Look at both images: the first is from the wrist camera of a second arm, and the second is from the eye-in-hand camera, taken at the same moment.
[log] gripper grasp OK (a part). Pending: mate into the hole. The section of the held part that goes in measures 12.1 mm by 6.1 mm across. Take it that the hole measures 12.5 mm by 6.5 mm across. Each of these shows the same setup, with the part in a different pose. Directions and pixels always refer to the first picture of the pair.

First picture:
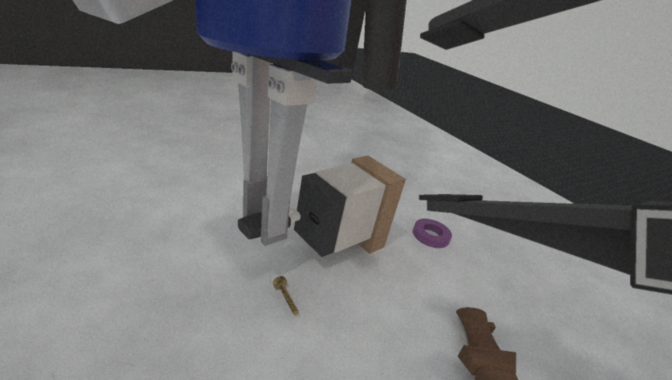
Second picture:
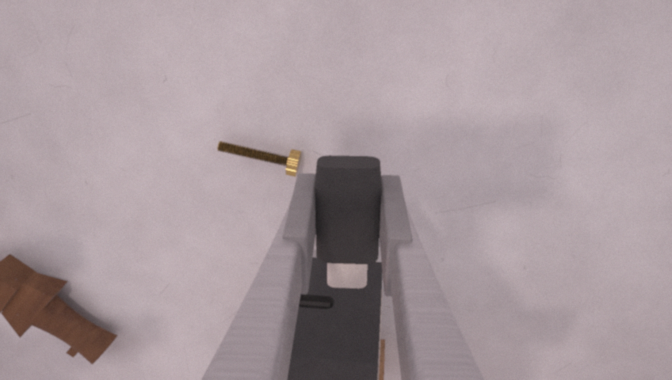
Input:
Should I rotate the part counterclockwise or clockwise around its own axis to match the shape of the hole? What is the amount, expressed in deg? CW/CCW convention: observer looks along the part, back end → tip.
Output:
3° clockwise
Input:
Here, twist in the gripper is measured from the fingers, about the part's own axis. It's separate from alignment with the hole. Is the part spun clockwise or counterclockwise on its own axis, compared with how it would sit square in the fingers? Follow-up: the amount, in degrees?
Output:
1° clockwise
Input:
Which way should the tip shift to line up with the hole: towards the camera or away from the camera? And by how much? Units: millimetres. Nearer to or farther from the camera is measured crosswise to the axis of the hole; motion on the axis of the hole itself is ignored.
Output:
7.1 mm towards
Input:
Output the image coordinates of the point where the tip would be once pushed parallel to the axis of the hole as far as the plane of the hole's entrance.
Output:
[305, 210]
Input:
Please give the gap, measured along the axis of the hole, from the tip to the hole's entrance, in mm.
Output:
9.2

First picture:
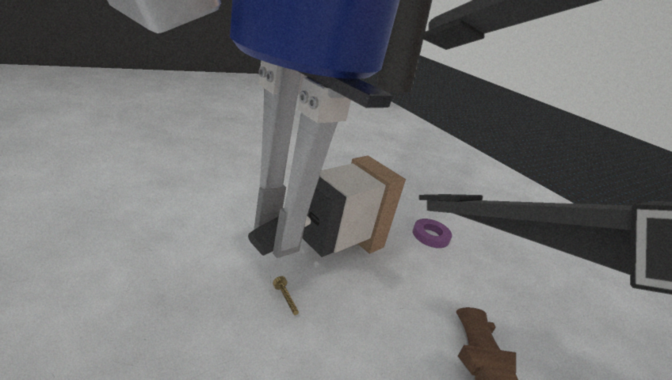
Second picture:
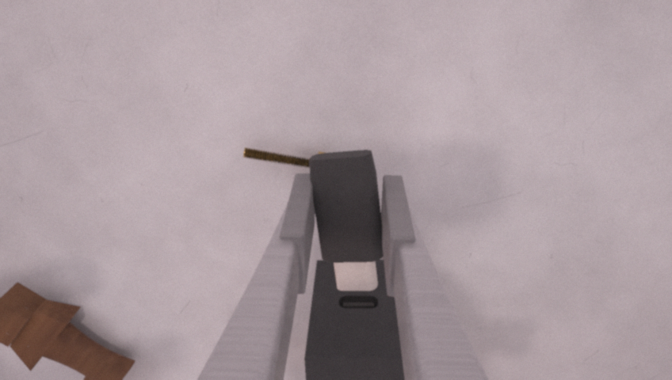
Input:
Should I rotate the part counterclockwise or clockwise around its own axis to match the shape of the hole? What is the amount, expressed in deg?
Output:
11° counterclockwise
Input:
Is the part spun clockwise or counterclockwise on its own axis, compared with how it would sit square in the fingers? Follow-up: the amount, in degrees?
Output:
12° clockwise
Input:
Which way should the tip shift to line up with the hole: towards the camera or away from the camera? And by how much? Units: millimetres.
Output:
3.3 mm away
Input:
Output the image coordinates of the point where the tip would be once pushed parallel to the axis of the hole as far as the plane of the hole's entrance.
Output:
[315, 213]
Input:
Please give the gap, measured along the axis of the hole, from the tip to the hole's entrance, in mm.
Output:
9.1

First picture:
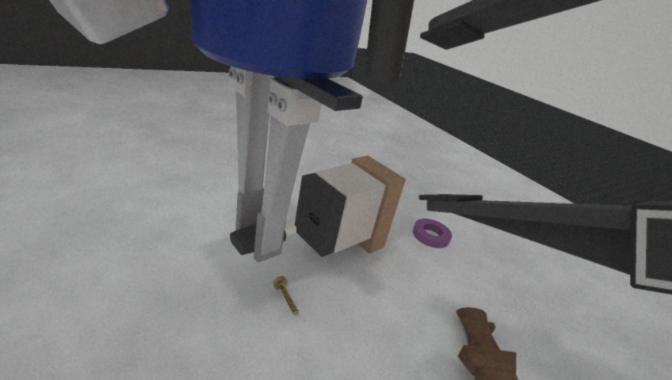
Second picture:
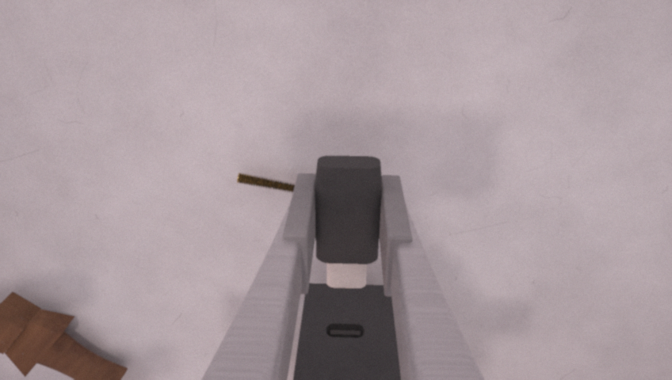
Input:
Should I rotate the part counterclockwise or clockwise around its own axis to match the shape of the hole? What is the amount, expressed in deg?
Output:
0°
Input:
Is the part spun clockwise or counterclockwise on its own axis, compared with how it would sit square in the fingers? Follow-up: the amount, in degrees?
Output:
0°
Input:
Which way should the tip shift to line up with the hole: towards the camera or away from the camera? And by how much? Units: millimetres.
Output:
0.0 mm
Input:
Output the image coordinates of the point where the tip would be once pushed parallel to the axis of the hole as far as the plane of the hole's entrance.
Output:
[314, 218]
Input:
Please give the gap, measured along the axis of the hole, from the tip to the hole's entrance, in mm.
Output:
19.5
